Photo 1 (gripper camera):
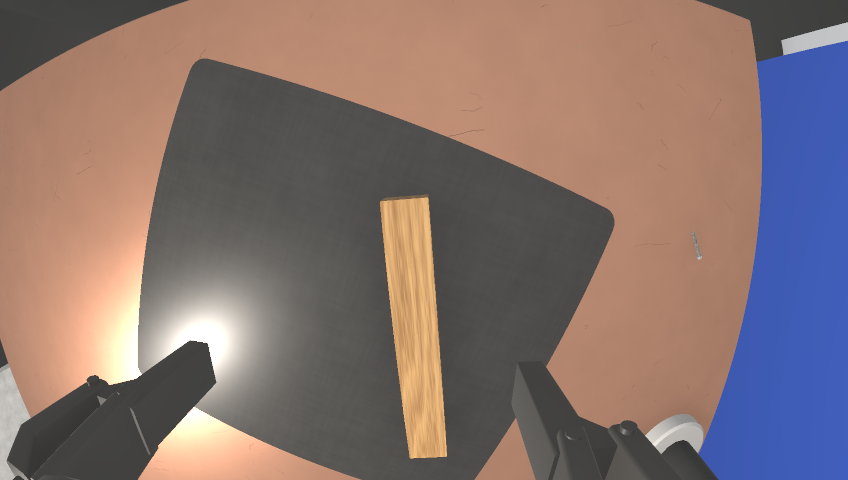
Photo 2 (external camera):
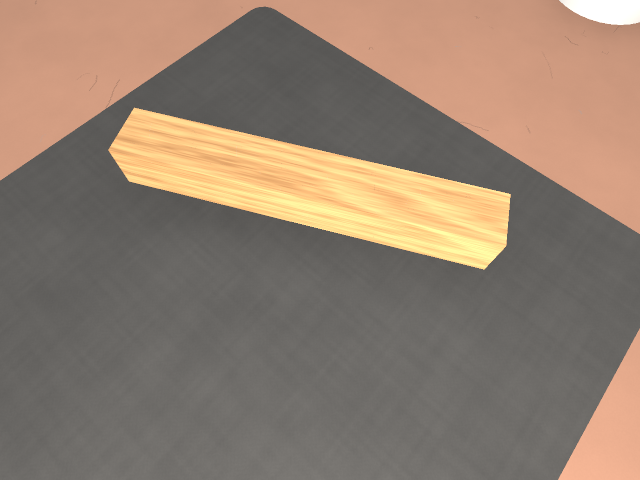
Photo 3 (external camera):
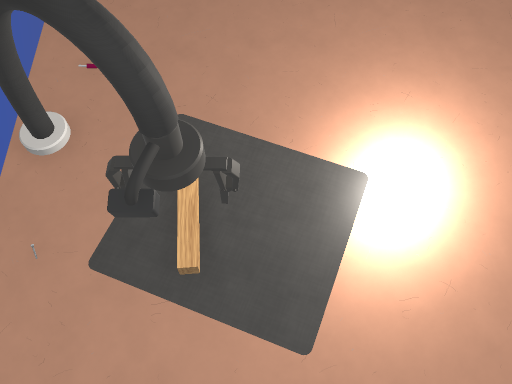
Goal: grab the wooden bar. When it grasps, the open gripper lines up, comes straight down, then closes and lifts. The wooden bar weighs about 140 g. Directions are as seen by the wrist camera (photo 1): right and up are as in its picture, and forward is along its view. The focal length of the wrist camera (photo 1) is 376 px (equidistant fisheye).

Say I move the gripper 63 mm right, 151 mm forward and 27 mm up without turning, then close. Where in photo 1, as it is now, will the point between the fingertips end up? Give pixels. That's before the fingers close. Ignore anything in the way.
(476, 268)

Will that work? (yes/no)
no
